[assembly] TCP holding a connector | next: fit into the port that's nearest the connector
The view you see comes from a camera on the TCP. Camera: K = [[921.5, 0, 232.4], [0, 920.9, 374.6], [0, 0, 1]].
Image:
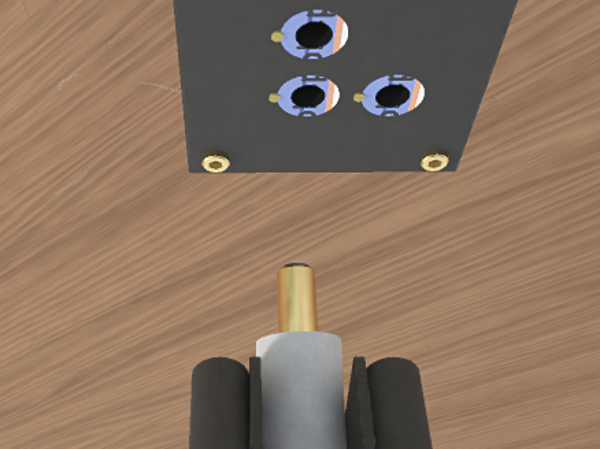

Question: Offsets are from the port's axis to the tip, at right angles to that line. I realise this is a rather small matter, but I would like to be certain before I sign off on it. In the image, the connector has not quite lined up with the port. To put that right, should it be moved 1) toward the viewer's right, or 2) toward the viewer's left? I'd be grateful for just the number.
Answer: 1
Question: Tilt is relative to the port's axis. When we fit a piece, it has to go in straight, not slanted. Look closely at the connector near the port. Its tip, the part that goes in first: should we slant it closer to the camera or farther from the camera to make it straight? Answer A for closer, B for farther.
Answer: B
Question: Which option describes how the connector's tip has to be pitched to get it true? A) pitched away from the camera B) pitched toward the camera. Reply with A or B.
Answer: A
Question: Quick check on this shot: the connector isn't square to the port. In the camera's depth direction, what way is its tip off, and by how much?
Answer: Toward the camera, 10.7°
